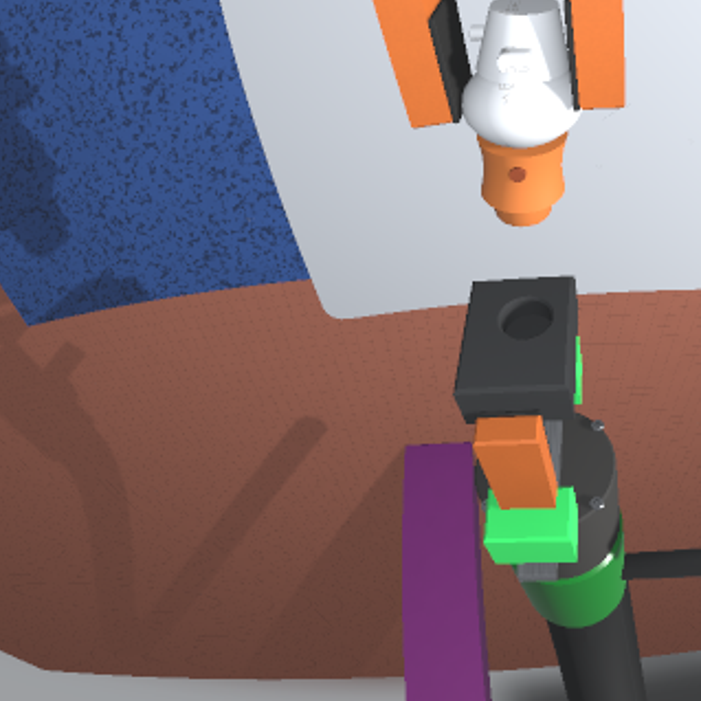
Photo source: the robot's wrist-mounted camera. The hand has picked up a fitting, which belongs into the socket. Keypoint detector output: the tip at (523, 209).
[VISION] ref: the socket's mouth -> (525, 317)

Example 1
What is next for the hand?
Swing the fitting's rear end 7° left, pivoting on its tip. Move the fitting 4.9 mm left and 9.7 mm closer to the camera. Then guide it straight in.
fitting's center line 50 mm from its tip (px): (523, 28)
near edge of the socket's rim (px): (529, 336)
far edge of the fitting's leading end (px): (520, 194)
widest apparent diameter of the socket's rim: 52 px
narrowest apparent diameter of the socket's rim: 38 px
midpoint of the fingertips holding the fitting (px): (520, 96)
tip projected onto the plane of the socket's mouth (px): (537, 289)
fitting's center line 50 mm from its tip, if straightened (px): (494, 29)
